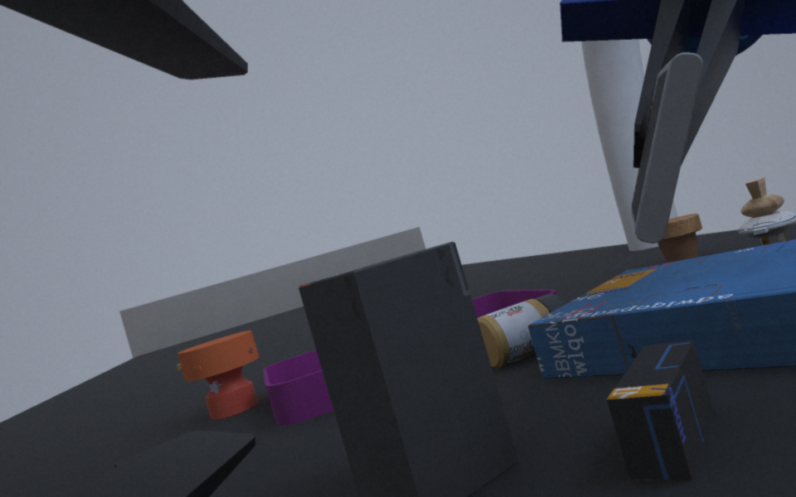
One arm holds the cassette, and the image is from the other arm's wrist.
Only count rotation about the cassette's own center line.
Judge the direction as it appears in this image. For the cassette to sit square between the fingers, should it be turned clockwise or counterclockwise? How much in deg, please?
4 deg counterclockwise

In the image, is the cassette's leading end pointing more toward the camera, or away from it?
Toward
